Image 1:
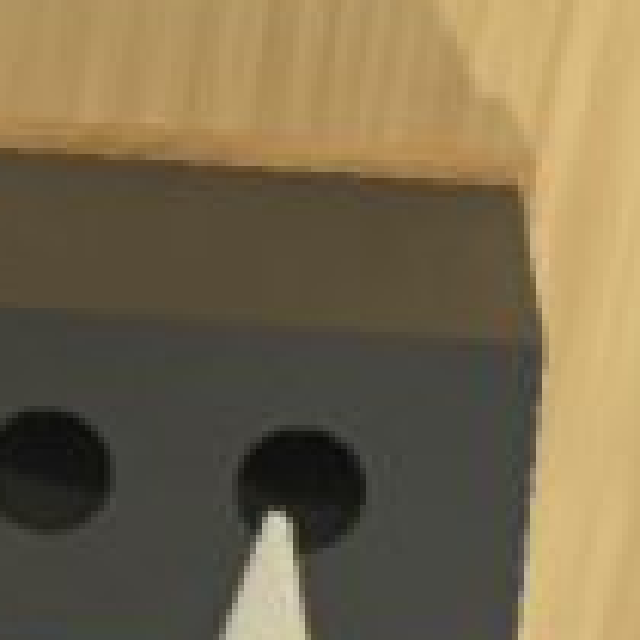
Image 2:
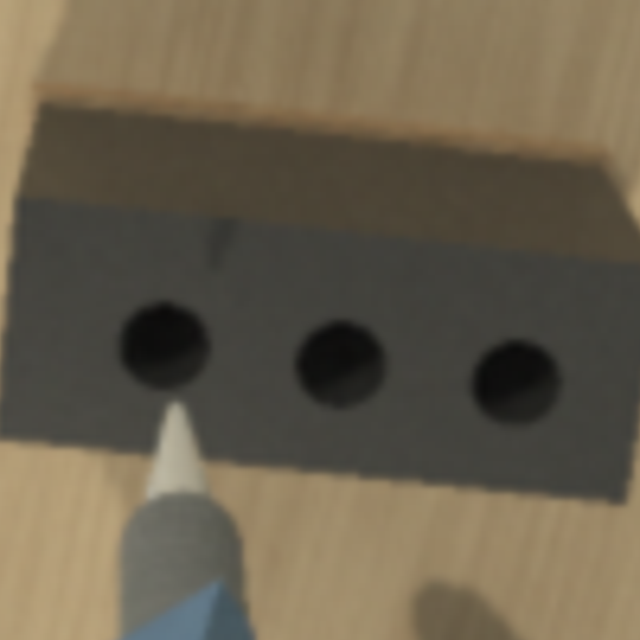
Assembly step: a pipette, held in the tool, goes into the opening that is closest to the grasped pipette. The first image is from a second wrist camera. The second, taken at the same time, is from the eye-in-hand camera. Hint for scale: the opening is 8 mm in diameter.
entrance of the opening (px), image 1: [300, 489]
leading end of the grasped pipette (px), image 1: [276, 523]
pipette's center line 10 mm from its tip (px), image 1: [270, 585]
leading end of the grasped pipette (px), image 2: [176, 411]
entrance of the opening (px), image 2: [163, 346]
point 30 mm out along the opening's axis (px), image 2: [160, 464]
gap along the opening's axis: 11.7 mm
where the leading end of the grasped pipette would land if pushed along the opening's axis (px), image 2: [177, 368]
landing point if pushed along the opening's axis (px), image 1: [280, 459]

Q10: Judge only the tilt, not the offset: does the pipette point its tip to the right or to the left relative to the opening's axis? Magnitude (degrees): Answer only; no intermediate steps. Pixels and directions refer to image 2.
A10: 0.8° left

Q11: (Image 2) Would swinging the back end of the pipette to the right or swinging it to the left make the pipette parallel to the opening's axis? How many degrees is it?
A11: 0.8° left

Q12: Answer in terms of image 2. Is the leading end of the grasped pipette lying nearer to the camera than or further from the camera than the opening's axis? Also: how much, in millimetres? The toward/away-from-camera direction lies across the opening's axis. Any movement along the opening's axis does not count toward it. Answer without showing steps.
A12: 1.9 mm further
